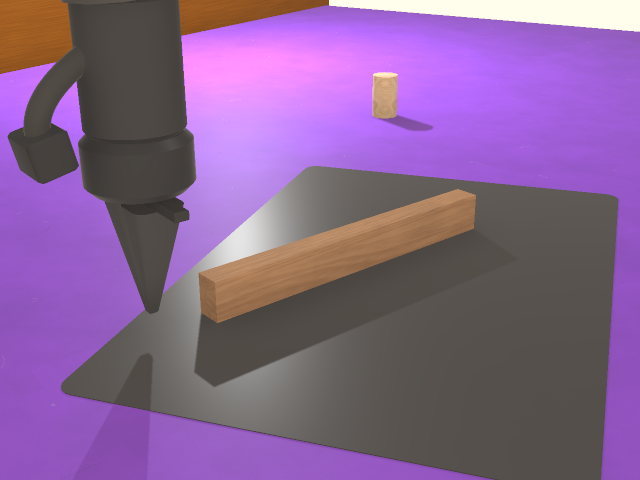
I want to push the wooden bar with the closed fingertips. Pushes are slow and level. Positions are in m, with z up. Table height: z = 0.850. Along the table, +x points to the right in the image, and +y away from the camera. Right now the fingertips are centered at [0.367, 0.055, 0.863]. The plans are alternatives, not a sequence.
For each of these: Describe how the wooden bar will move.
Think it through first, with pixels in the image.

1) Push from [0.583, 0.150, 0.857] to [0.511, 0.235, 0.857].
Center of mass: [351, 248]
Path: [470, 257] to [366, 215]
Looking along the push, its line passes 0.066 m right of the center of mass.
Pushing on the right turns it counterclockwise.
Answer: It slides, and turns counterclockwise by about 30° (seen from above).

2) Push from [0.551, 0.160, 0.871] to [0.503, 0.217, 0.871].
Center of mass: [351, 248]
Path: [425, 234] to [357, 207]
Looking along the push, its line passes 0.048 m right of the center of mass.
Pushing on the right turns it counterclockwise.
Answer: It slides, and turns counterclockwise by about 25° (seen from above).

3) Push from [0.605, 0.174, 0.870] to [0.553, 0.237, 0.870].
Center of mass: [351, 248]
Path: [495, 228] to [417, 200]
Looking along the push, its line passes 0.099 m right of the center of mass.
Pushing on the right turns it counterclockwise.
Answer: It slides, and turns counterclockwise by about 15° (seen from above).

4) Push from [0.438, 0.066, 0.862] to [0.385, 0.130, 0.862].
Center of mass: [351, 248]
Path: [265, 304] to [195, 264]
Looking along the push, its line passes 0.099 m left of the center of mass.
Pushing on the left turns it clockwise.
Answer: It slides, and turns clockwise by about 25° (seen from above).

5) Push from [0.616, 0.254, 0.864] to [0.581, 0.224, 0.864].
Center of mass: [351, 248]
Path: [490, 199] to [454, 212]
The line of the push goes through the center of mass.
That leaves almost no lever to turn it.
Answer: It slides along with almost no turn.

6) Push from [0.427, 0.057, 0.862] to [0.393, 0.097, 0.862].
Center of mass: [351, 248]
Path: [246, 310] to [202, 283]
Looking along the push, its line passes 0.113 m left of the center of mass.
Pushing on the left turns it clockwise.
Answer: It slides, and turns clockwise by about 15° (seen from above).
